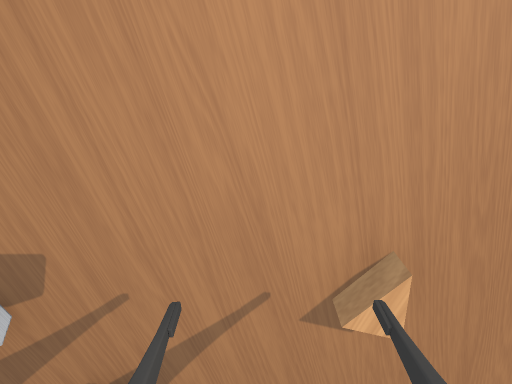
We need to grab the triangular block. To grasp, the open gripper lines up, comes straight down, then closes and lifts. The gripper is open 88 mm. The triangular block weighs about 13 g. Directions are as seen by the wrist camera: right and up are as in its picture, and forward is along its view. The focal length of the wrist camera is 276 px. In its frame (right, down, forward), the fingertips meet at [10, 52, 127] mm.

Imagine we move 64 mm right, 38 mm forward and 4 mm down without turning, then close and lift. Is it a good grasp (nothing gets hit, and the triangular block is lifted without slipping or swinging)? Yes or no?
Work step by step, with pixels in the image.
Open fingertips: [305, 285] and [452, 284]
Their height above the table: 15 mm
Way in: clear.
The fingers overlap it by 8 mm from their tips.
Width at the pads: 14 mm
Once gripped, the pads press on it about 25° from head-on.
Weight: about 13 g
Center of mass: [376, 301], 17 mm horizontally from the middle of where it's gripped
The pads can hold that.
Answer: Yes

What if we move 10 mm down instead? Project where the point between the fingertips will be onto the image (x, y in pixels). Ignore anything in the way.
[277, 326]

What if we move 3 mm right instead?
[283, 304]

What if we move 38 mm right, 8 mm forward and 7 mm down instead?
[353, 311]

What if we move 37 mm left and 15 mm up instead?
[197, 271]

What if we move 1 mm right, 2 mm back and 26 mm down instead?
[279, 363]

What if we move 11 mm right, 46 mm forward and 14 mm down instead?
[289, 296]

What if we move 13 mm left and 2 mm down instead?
[249, 308]
